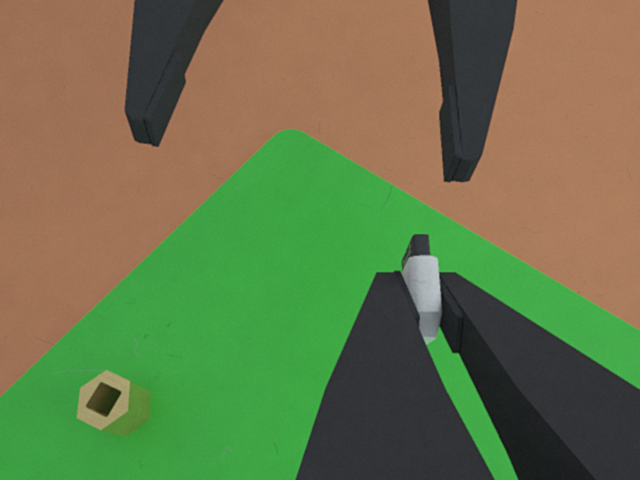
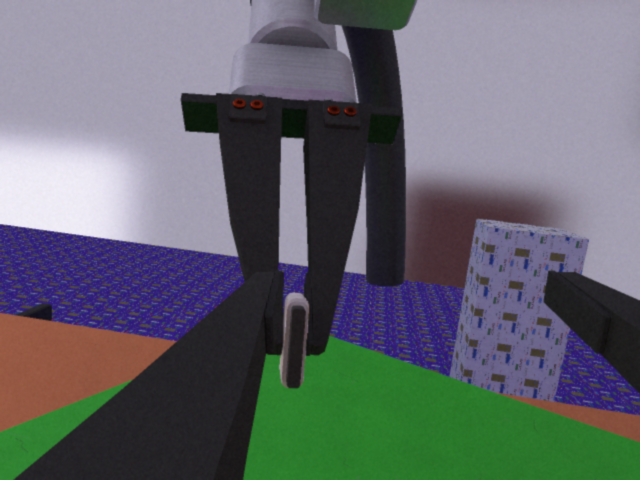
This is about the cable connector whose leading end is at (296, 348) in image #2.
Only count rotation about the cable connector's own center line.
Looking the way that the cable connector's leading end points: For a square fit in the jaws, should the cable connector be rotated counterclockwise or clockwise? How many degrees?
2 degrees clockwise
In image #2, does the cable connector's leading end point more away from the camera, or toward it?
Toward
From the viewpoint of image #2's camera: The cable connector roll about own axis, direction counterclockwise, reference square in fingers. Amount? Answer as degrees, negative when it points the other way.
-2
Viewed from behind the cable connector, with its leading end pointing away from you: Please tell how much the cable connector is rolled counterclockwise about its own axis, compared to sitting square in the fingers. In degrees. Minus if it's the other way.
2
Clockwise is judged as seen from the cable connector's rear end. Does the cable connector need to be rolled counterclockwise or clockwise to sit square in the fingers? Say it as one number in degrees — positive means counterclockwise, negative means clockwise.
-2
